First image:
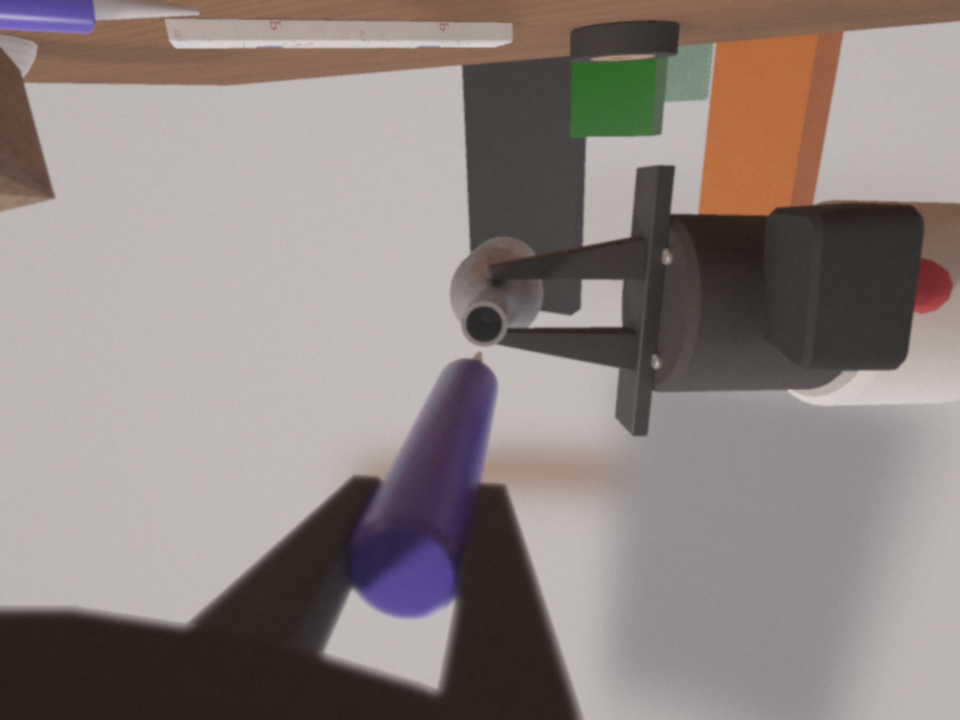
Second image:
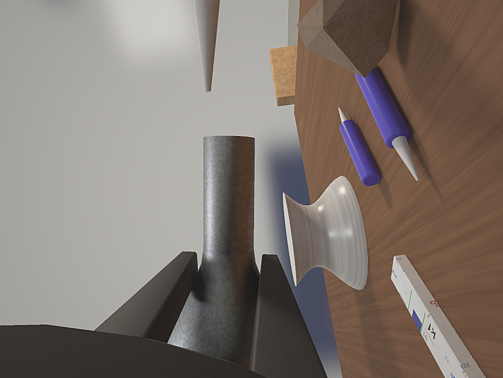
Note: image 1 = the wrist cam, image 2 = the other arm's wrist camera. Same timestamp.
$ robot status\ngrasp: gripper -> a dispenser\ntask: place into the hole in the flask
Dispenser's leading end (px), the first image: (479, 353)
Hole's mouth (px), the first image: (483, 324)
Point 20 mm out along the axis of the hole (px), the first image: (477, 341)
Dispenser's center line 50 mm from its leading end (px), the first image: (453, 428)
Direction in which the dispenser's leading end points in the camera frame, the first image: [0.09, -0.27, 0.96]
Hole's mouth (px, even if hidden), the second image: (229, 138)
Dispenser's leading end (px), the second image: (207, 91)
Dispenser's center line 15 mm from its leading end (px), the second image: (207, 28)
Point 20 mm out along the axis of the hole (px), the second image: (229, 54)
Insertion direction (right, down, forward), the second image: [-0.01, 1.00, 0.08]
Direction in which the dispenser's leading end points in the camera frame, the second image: [0.00, 1.00, 0.07]
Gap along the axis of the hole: 11 mm
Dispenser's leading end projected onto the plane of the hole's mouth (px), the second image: (207, 138)
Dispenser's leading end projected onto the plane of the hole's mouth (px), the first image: (483, 343)

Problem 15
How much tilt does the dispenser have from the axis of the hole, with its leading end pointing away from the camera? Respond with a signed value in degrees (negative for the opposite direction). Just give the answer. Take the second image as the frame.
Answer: 0

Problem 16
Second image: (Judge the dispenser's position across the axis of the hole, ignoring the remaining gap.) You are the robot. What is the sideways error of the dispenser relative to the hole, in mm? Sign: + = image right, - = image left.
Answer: -5 mm

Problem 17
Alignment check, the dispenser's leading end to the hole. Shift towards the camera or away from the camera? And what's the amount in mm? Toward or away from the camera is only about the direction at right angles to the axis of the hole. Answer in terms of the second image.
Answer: Towards, 1 mm

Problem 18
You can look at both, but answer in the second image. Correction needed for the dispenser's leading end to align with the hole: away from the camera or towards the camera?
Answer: Towards
